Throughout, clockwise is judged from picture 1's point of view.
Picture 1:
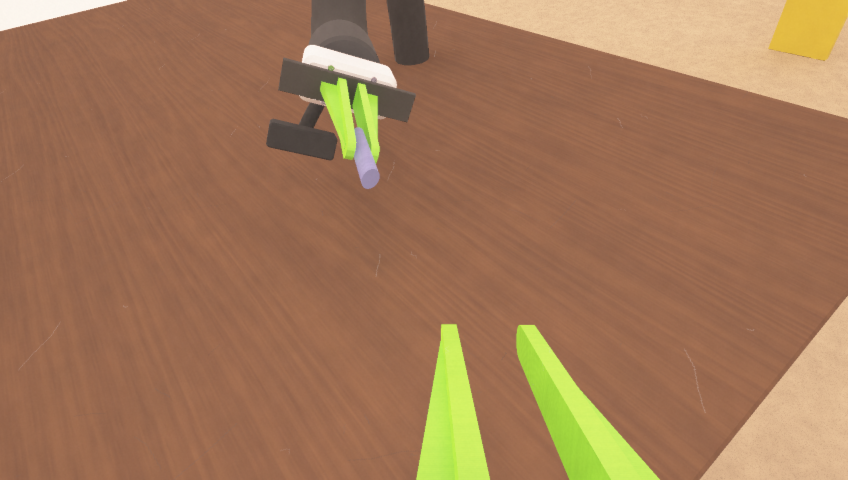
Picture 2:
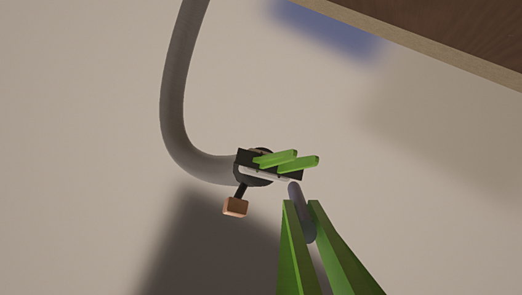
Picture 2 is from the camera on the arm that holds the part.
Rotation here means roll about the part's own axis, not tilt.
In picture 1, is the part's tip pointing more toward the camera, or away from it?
toward
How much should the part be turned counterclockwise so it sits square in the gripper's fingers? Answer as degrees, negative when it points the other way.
13
